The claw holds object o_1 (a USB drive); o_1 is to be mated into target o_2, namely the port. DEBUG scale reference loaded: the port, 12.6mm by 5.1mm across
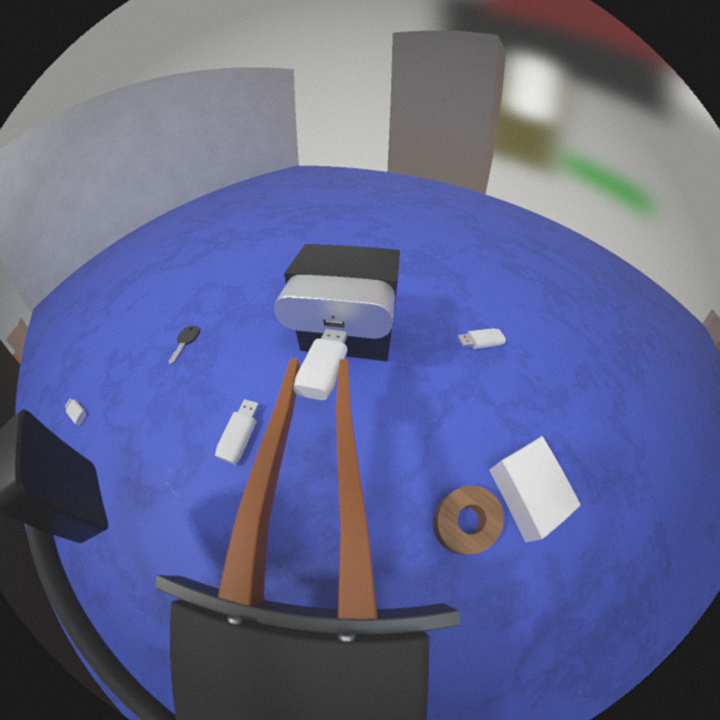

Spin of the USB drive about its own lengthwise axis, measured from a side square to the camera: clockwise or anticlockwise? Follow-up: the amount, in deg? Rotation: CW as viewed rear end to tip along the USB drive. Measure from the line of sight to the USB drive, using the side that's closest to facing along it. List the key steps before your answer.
Across its tip, its midline runs from (326, 332) to (346, 334)
Square to the camera, that would run from (326, 329) to (345, 337)
So it's rolled about 21° anticlockwise
Final answer: 21° anticlockwise
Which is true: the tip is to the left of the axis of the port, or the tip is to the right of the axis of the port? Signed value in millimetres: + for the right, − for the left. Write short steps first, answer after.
Tip at (336, 333), port at (333, 323)
Gap along the axis ≈ 6.3 mm
Pushed straight in, it lands at (338, 326)
Its miss has a component of 5.2 px to the right
Scale that way ≈ 1.71 px/mm
Offset = 5.2 / 1.71 = 3.0 mm
Final answer: 3.0
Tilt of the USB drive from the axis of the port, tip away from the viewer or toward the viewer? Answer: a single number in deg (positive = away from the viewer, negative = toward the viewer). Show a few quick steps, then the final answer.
If it were straight, the USB drive would be seen about 46° from end-on
It's seen about 39° from end-on
Its rear end leans 46 - 39 = 7° toward the viewer, so its tip points away from the viewer
Final answer: 7
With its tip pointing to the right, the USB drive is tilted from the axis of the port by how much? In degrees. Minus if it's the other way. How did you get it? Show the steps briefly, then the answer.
Tip at (336, 333)
30 mm back along its center line: (320, 368)
If it were straight, that would be at (323, 375)
The difference has a component of 4.8 px to the left
At about 2.03 px/mm, that's 4.8 / 2.03 = 2.4 mm
Its rear end leans asin(2.4 / 30) = 5° that way, so its tip points to the right
Final answer: 5
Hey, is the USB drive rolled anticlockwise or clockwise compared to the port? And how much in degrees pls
0°
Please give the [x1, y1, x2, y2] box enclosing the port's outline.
[322, 319, 344, 328]
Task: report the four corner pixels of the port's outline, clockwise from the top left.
(322, 319), (344, 321), (344, 328), (323, 325)
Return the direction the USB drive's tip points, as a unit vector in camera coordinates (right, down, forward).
[0.19, -0.65, 0.74]
